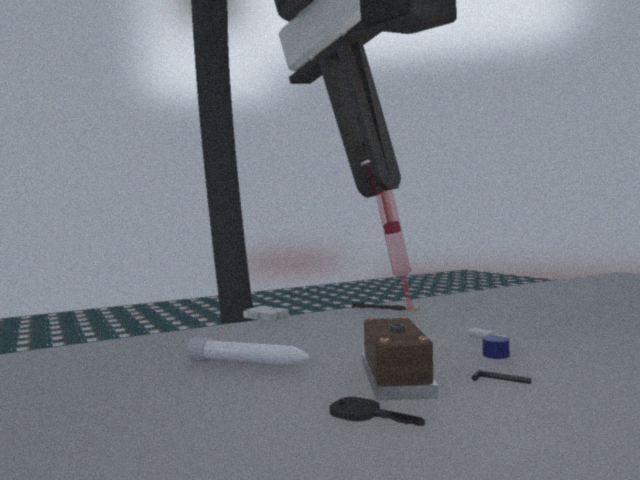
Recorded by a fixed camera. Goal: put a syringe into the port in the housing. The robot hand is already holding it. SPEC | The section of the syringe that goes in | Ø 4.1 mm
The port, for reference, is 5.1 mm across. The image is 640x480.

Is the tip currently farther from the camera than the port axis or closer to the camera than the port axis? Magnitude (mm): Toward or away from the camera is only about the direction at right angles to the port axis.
Hard to tell from this view: somewhere between 3.0 mm closer and 10.0 mm farther. I'd look again from closer, or from another side.
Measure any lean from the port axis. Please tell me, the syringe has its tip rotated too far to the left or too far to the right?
Too far to the right.
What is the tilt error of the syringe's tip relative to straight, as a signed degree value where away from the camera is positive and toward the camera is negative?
-13°
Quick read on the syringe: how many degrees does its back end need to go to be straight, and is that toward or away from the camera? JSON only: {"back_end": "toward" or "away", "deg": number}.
{"back_end": "toward", "deg": 13}
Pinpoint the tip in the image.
(410, 309)
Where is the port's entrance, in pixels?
(397, 325)
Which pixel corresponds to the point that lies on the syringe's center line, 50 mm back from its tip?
(393, 235)
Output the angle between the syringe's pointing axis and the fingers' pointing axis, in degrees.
11°
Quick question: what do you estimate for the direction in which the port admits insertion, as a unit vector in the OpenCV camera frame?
[0.03, 1.00, 0.05]
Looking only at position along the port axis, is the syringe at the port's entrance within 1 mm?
No
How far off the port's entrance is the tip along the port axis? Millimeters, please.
9.4 mm
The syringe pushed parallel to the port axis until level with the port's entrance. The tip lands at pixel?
(411, 323)
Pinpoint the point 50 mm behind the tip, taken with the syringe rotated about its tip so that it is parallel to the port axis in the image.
(409, 232)
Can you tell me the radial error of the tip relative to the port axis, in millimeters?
9.7 mm
